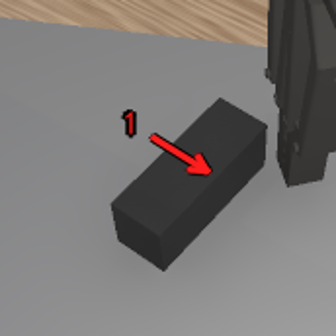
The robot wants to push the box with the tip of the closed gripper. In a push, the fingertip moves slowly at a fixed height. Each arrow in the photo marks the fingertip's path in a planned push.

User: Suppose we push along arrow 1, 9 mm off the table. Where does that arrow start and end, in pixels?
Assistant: From (153, 137) to (207, 171)

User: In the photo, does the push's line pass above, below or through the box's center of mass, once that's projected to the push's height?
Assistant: Above it

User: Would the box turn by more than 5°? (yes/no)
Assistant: yes
